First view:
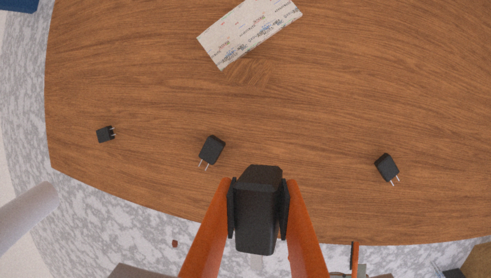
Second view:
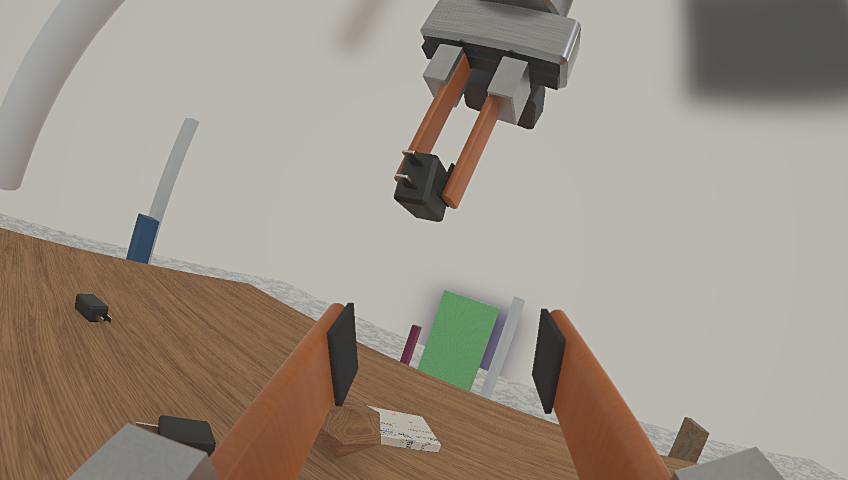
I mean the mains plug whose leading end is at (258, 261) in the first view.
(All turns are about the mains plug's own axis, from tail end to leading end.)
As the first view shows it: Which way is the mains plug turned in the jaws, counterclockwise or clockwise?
Clockwise
